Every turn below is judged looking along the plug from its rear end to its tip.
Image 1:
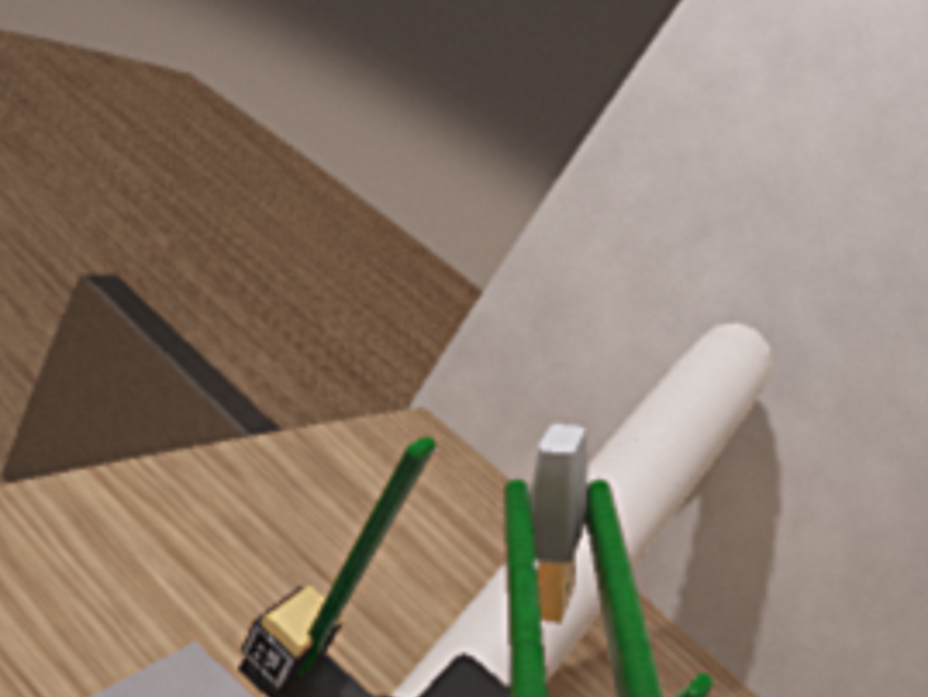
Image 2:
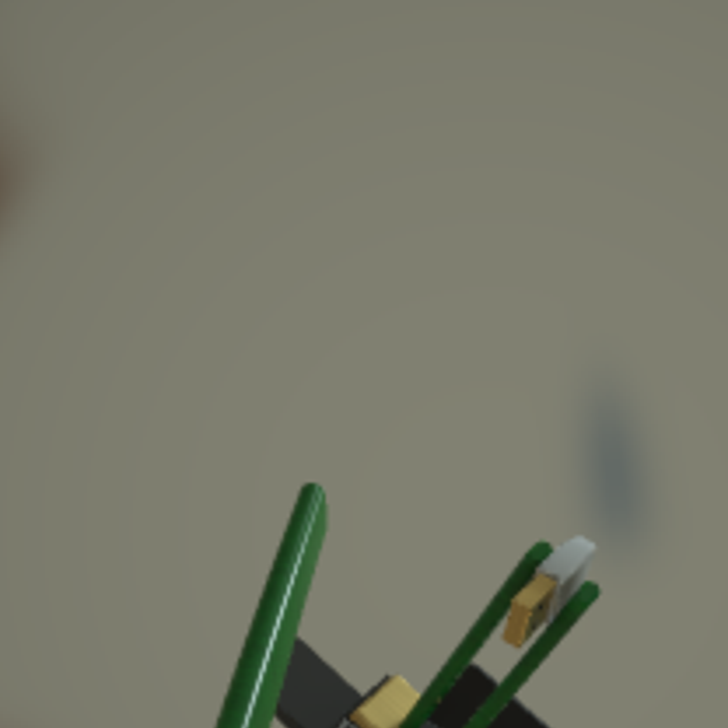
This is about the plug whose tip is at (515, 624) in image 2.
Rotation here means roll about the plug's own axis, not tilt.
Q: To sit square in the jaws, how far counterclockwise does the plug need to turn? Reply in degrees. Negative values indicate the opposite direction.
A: 15.8
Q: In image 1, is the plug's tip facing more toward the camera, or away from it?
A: Away
